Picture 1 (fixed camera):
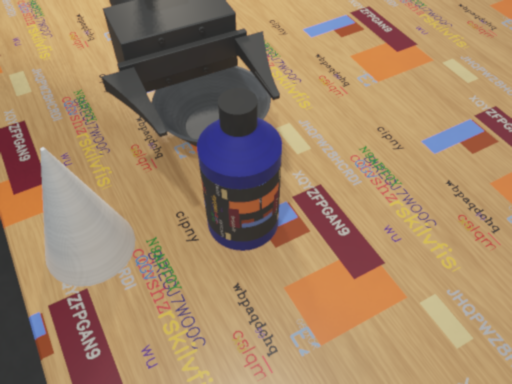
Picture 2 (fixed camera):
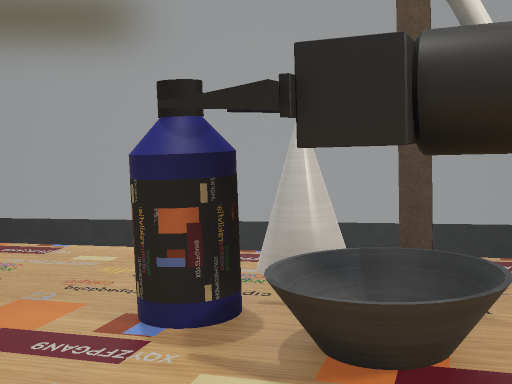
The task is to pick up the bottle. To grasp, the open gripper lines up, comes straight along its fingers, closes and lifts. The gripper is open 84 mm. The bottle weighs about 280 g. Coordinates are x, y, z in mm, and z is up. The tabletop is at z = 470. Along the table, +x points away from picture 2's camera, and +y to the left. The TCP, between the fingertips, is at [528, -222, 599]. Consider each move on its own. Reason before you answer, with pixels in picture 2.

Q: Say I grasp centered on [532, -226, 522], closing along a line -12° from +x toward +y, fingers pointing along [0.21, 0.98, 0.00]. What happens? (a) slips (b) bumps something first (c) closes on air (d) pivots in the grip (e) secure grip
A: Open fingertips: [190, 238] and [228, 217]
Their height above the table: 52 mm
Way in: the body of the gripper hits the bowl at [500, 265].
Answer: b

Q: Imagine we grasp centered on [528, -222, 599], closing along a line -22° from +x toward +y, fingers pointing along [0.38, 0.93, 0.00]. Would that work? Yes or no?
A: Open fingertips: [163, 104] and [227, 109]
Their height above the table: 129 mm
Way in: clear.
The fingers overlap it by 7 mm from their tips.
They only catch its edge, so the first finger pushes it aside.
Answer: No

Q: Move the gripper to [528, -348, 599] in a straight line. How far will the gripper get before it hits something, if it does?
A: Path of the gripper's tip: [198, 107] to [400, 99]
Height above the table: 129 mm to 129 mm
Nothing is in the way.
Answer: All the way
